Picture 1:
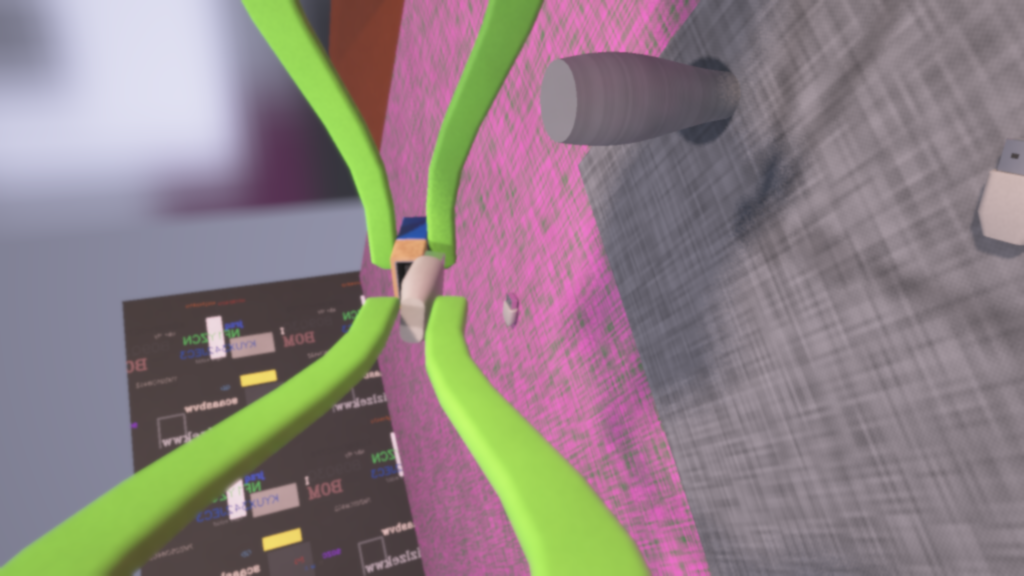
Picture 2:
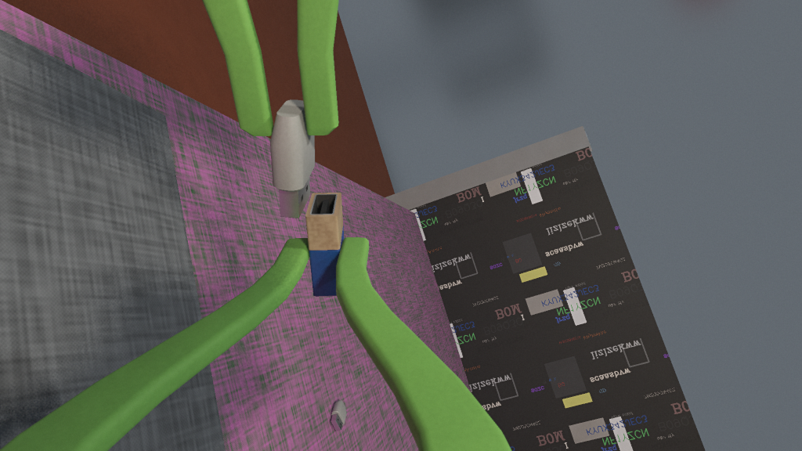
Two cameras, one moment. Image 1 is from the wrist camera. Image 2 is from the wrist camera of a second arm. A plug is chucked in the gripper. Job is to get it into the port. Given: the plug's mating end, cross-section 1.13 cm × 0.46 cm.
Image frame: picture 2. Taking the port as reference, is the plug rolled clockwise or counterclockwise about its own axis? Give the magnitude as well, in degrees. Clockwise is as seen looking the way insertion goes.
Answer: Clockwise, 7 deg

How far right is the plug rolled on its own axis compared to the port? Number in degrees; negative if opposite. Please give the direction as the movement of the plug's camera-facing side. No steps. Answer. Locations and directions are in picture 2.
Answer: -7

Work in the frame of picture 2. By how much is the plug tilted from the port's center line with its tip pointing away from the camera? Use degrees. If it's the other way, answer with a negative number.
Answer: 7

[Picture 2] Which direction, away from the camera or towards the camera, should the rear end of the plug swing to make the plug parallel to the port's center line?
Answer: Away

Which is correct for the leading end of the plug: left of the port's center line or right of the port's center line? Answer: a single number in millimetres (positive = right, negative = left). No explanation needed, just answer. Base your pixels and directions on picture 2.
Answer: -7.1

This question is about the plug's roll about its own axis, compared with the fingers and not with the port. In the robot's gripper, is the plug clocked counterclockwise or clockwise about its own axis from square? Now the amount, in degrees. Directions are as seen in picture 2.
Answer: Clockwise, 7 deg

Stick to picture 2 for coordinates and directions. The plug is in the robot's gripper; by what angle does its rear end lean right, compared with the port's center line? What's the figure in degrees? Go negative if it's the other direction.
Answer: 4

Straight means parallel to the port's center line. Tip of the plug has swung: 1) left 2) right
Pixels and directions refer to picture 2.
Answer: 1

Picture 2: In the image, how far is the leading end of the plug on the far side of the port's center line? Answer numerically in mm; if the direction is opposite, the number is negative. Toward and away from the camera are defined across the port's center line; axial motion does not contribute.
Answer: -2.4
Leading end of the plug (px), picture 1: (434, 272)
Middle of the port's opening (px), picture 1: (408, 283)
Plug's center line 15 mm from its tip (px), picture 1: (422, 299)
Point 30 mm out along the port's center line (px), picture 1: (390, 356)
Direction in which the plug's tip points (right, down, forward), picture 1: [0.07, -0.41, 0.91]
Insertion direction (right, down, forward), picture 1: [-0.01, -0.51, 0.86]
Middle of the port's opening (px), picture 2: (324, 204)
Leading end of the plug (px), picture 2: (295, 206)
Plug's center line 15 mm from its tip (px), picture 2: (293, 151)
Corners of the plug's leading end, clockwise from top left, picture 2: (292, 193), (310, 195), (299, 219), (280, 217)
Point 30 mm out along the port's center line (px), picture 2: (314, 85)
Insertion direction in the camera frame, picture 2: [0.00, 0.89, 0.45]
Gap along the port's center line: 1.2 mm
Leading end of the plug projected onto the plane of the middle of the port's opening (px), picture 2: (296, 210)
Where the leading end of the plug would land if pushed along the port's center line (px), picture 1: (434, 270)

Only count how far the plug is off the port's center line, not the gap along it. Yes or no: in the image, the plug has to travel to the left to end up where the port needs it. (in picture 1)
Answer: Yes
